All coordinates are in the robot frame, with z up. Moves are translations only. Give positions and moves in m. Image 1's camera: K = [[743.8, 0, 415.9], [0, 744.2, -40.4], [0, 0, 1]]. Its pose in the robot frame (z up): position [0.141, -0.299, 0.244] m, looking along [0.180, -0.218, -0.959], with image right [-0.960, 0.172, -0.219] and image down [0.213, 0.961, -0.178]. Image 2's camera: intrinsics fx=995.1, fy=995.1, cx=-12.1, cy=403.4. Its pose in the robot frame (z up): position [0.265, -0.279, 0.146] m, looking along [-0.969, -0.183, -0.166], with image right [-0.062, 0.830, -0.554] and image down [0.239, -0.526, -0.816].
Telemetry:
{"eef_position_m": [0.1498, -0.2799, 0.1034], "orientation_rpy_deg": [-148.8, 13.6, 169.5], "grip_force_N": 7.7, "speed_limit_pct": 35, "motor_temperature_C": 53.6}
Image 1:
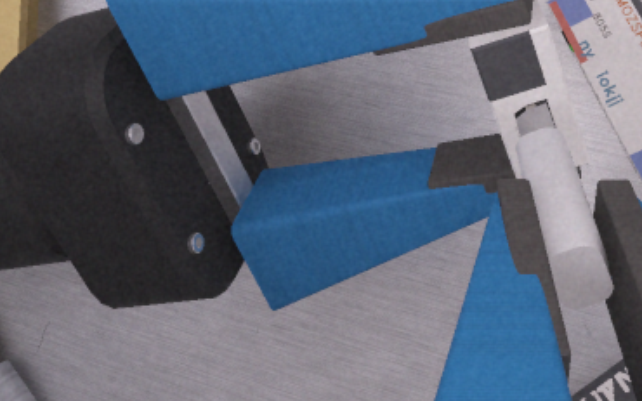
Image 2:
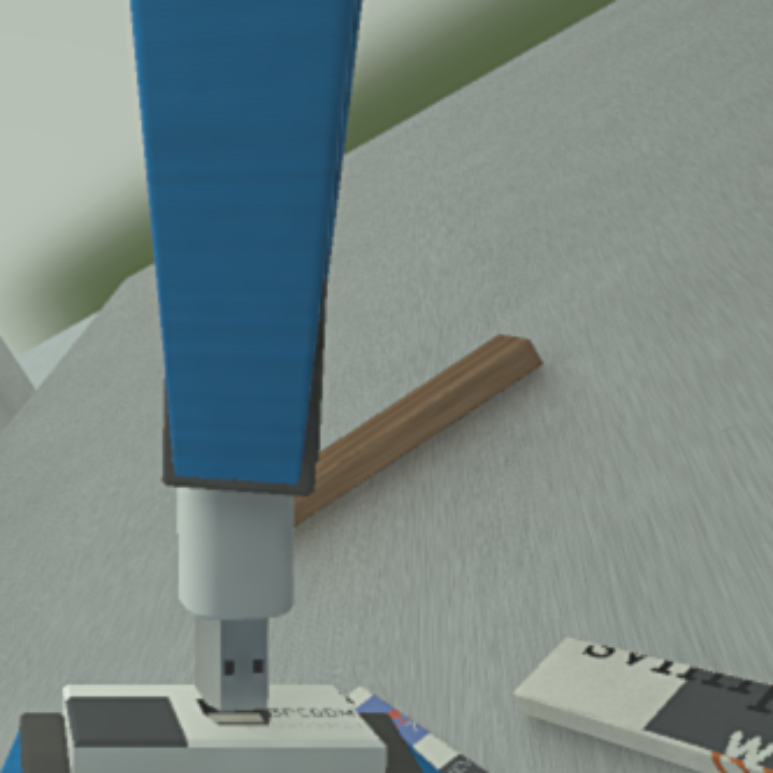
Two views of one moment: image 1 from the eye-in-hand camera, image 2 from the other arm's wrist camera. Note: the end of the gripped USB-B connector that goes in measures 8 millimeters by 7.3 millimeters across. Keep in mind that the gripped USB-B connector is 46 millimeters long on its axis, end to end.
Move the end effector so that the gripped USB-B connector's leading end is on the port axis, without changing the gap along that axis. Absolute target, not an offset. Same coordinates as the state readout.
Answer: [0.1498, -0.2797, 0.1033]
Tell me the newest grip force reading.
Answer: 7.7 N
